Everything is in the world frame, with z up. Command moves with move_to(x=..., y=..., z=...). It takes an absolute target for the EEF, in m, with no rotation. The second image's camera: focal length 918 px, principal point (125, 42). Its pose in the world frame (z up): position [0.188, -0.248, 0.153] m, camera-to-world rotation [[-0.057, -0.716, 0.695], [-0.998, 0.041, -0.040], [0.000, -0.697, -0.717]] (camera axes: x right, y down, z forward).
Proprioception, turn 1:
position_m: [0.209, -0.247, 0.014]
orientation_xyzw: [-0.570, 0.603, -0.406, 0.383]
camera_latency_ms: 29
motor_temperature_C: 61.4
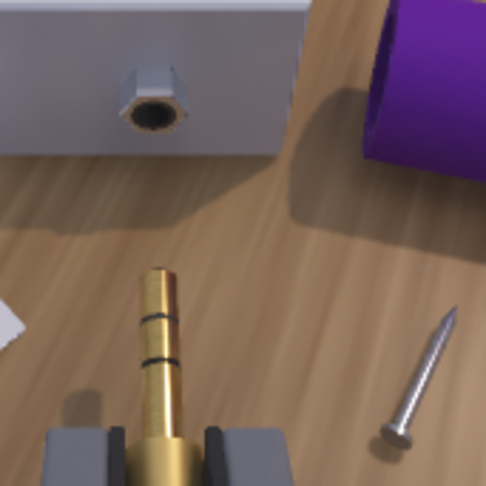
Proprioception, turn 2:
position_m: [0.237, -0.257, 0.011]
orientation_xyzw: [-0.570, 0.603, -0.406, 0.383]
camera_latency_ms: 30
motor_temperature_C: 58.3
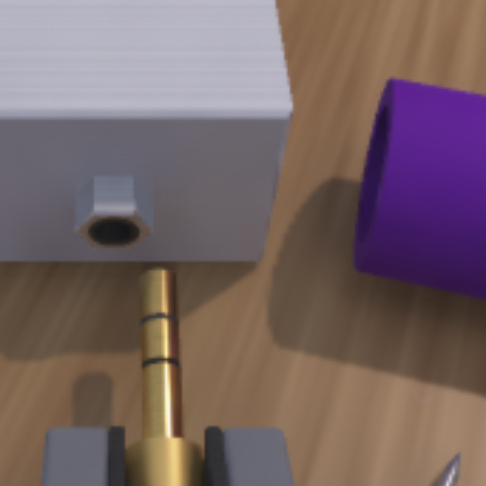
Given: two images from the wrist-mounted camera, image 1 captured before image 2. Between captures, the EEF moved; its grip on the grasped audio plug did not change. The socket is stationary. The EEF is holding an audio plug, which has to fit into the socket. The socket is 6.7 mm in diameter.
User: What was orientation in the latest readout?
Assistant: [-0.570, 0.603, -0.406, 0.383]
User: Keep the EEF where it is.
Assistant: move_to(x=0.237, y=-0.257, z=0.011)
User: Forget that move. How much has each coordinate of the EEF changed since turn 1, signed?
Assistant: [0.028, -0.010, -0.003]
